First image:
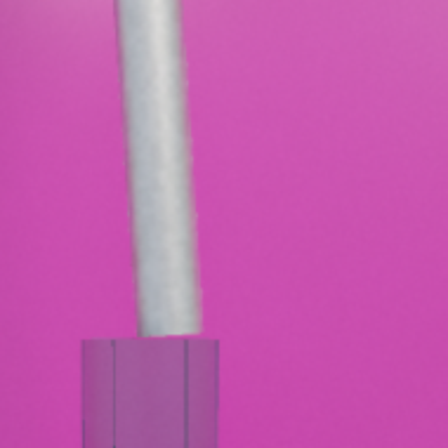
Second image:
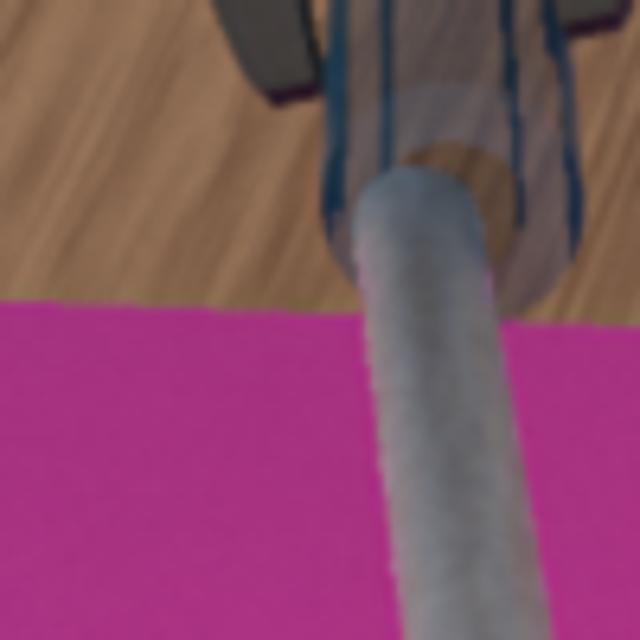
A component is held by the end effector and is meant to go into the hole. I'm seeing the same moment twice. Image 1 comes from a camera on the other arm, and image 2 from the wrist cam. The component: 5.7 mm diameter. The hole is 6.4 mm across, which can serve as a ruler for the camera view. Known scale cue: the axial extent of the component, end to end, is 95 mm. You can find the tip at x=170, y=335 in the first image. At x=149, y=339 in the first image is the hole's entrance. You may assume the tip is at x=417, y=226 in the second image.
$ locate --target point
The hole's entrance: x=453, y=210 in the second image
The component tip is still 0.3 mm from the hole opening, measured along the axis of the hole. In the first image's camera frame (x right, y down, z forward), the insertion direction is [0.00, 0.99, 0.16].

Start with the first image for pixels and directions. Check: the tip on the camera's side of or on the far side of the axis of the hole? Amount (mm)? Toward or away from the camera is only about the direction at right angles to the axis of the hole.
far side, 0.2 mm
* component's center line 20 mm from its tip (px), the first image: x=153, y=91
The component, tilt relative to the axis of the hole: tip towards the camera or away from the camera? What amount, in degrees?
0°
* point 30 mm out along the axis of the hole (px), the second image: x=463, y=603
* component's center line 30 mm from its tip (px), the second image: x=475, y=615
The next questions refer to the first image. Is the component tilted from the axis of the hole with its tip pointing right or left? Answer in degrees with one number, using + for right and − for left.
4
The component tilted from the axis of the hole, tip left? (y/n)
no
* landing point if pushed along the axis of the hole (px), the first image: x=170, y=339
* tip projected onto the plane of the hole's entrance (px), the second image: x=417, y=222
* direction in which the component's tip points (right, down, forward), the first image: [0.07, 0.99, 0.15]
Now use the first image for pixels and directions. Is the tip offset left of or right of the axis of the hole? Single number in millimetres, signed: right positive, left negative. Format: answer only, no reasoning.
1.7
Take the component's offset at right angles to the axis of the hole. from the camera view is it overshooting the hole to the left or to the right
to the right
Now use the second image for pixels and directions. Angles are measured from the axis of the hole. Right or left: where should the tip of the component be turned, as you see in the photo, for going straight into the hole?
right
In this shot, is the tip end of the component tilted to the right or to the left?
It's tilted to the left.
